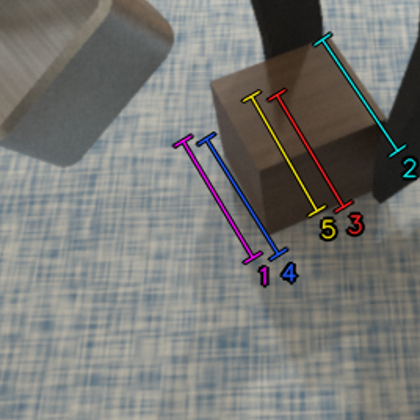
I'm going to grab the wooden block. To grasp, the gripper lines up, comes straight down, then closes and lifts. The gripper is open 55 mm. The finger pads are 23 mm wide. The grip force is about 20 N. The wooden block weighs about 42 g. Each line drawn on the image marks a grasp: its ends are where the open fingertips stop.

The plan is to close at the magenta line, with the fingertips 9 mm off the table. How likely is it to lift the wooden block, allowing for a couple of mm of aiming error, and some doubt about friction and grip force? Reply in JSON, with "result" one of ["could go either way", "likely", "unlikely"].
{"result": "unlikely"}
